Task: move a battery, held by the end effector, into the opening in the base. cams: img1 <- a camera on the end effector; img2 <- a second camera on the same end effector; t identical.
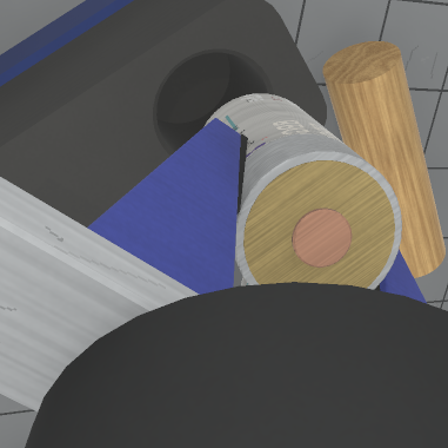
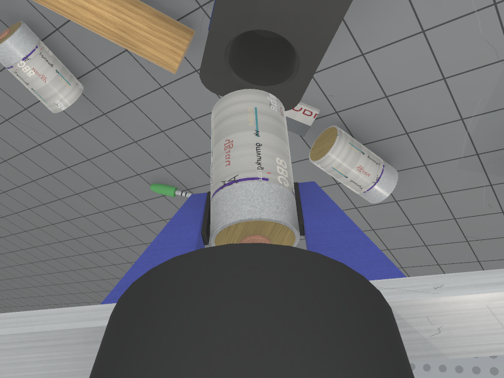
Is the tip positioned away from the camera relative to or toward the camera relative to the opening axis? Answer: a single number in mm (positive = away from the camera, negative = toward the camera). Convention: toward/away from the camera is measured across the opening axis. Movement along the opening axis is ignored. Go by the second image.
0.2
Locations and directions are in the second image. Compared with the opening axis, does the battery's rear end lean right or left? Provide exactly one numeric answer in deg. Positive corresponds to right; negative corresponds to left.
11
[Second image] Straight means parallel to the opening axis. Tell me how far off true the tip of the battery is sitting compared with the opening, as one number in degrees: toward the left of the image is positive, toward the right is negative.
11°
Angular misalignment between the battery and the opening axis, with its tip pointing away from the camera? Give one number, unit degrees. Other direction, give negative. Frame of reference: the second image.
2
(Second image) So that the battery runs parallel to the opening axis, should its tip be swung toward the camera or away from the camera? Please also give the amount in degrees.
Toward, 2 degrees
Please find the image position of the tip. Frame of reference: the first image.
(258, 155)
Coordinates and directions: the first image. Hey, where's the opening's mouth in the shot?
(215, 111)
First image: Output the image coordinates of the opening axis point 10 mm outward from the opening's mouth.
(228, 124)
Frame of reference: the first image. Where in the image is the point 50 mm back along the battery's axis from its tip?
(320, 236)
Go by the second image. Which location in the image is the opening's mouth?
(261, 61)
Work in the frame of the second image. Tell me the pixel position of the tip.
(248, 115)
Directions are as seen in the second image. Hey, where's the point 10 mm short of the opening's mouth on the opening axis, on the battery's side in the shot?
(258, 79)
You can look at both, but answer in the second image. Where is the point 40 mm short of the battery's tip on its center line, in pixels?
(253, 212)
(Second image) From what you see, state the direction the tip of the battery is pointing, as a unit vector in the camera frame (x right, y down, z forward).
[-0.04, -0.82, 0.57]
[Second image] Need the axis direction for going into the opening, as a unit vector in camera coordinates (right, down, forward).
[0.14, -0.82, 0.55]
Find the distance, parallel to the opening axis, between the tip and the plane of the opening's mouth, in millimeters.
28.9 mm
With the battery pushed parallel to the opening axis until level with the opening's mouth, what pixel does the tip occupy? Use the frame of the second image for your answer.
(259, 61)
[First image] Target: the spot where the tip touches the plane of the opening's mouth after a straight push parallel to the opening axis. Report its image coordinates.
(218, 113)
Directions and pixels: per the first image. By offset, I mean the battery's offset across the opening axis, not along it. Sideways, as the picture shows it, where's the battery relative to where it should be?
Too far right
